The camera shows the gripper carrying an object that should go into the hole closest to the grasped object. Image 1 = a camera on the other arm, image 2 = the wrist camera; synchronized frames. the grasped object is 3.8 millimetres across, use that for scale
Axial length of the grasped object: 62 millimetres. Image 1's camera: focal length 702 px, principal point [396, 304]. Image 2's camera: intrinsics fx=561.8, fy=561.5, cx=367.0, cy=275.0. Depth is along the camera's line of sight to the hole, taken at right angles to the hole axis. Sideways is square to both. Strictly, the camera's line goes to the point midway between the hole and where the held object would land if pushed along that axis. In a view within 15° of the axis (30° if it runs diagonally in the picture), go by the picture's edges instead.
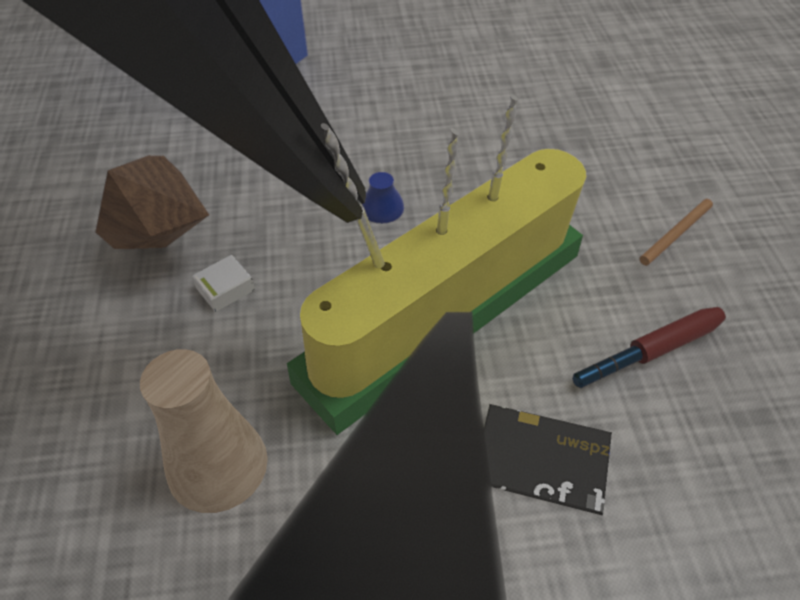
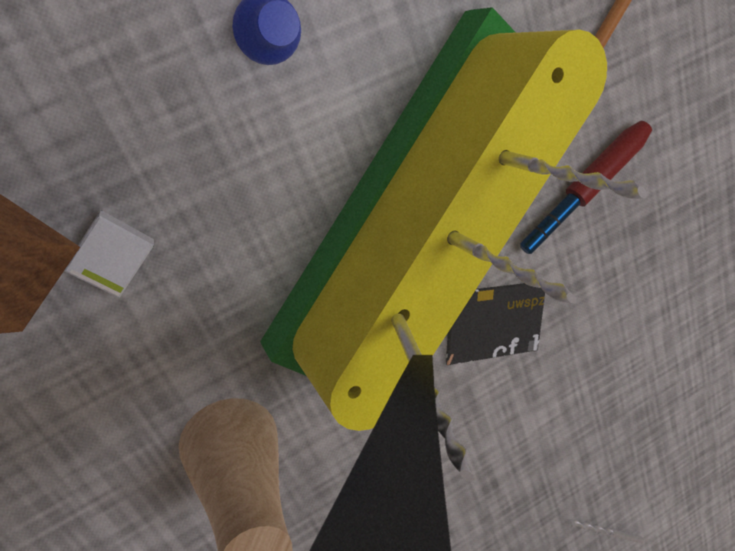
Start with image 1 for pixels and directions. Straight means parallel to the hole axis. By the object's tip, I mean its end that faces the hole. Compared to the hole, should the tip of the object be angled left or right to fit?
Left.

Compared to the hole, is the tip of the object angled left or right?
Right.

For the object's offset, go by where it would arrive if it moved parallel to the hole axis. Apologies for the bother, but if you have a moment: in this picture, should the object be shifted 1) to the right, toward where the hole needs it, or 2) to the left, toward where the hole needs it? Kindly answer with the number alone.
1
